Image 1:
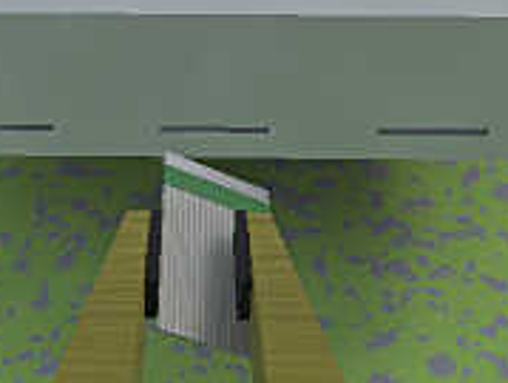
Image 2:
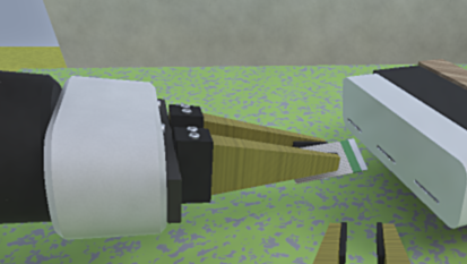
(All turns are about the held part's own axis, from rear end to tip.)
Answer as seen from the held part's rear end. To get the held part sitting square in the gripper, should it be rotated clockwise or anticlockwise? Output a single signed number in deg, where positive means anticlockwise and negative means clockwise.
27
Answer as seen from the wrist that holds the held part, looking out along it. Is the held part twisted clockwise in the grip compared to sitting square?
Yes
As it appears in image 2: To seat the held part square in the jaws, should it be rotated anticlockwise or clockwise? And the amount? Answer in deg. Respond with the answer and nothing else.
27 deg anticlockwise
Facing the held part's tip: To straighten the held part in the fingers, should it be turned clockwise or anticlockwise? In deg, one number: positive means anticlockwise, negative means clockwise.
-27
